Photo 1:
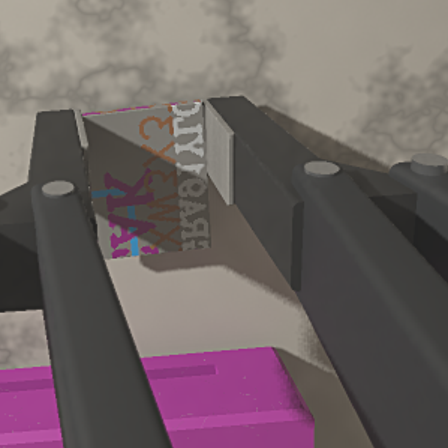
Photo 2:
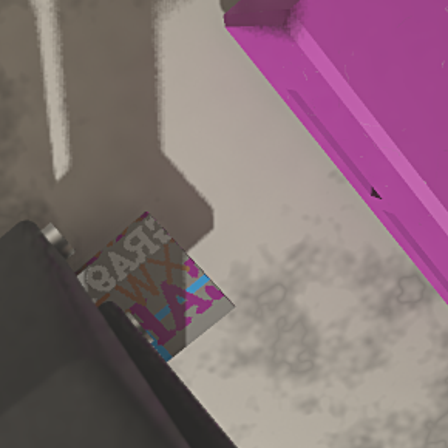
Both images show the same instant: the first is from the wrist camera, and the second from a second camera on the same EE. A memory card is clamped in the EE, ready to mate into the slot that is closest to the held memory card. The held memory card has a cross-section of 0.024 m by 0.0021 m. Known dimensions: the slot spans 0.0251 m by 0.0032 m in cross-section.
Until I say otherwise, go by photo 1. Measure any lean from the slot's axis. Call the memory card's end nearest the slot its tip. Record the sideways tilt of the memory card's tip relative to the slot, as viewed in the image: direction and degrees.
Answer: Right, 2°
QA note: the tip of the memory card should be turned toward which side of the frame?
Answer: Left
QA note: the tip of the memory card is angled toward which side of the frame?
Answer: Right
